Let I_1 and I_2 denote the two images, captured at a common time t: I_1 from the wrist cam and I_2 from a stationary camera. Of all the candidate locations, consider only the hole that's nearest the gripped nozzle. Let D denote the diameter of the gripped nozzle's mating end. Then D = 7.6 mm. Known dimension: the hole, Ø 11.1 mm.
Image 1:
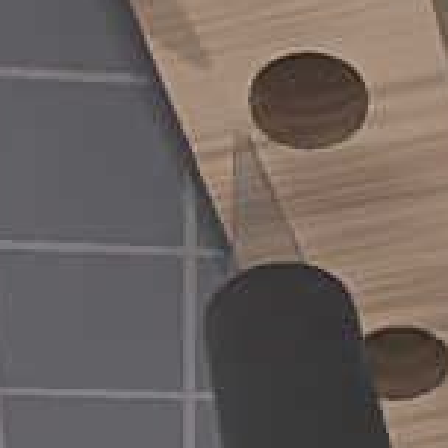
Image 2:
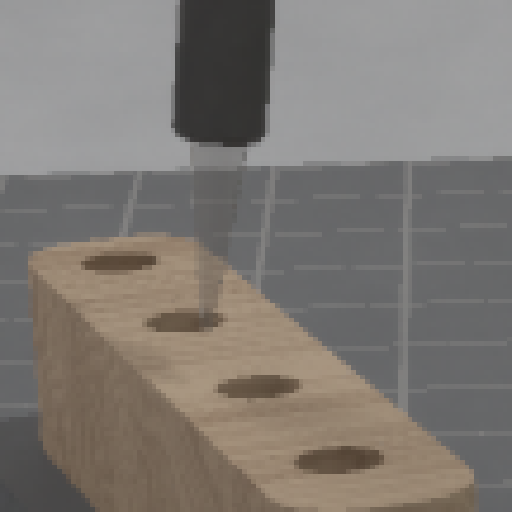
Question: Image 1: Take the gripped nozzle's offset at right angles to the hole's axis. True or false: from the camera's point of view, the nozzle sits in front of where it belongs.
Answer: True
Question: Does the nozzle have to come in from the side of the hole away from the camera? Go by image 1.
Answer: No
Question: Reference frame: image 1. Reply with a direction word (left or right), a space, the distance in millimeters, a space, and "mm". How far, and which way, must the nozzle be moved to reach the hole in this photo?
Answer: right 6 mm
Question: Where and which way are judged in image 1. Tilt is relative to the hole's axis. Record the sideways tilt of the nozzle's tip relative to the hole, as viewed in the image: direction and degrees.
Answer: Left, 7°
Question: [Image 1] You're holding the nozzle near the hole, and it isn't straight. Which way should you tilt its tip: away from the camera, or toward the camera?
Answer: toward
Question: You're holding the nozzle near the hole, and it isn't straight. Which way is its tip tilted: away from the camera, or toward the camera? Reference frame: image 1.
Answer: away
